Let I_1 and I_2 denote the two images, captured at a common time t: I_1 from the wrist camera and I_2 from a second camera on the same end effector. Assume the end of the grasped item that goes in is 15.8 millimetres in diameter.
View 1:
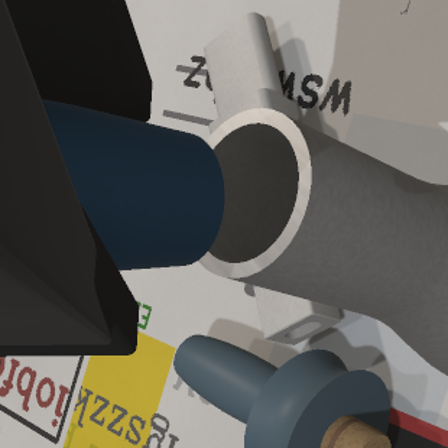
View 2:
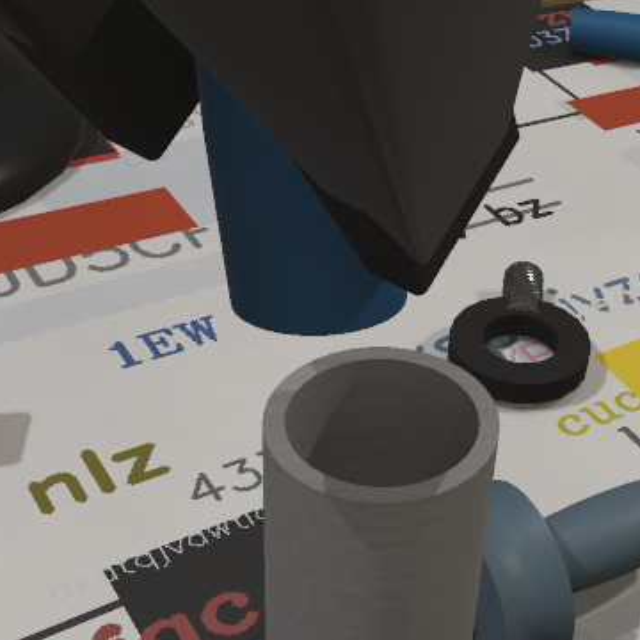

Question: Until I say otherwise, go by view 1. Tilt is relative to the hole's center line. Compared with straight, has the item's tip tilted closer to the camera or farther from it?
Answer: Closer to the camera.
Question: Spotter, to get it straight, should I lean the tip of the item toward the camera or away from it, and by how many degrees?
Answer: Away from the camera, 2.5°
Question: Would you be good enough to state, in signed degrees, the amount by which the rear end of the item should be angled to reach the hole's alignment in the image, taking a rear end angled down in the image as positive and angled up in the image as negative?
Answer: -11.3°
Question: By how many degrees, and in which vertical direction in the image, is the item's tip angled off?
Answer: 11.3° up
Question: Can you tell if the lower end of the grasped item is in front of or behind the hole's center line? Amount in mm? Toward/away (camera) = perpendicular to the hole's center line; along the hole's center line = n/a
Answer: 5 mm in front
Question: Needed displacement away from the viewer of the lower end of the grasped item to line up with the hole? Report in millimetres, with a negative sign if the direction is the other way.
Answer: 5
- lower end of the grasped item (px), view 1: (182, 199)
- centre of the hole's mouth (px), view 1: (243, 192)
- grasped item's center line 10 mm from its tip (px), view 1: (98, 193)
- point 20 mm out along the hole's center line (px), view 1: (107, 142)
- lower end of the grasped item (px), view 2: (320, 297)
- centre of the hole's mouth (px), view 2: (383, 419)
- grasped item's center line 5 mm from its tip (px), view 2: (318, 239)
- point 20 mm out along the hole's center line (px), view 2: (394, 225)
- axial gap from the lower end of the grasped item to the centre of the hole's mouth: 13 mm
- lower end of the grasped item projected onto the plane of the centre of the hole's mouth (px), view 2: (318, 414)
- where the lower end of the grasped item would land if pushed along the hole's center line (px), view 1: (262, 227)
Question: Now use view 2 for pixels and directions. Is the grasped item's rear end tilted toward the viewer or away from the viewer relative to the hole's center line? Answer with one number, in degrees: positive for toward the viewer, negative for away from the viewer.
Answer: -11.2
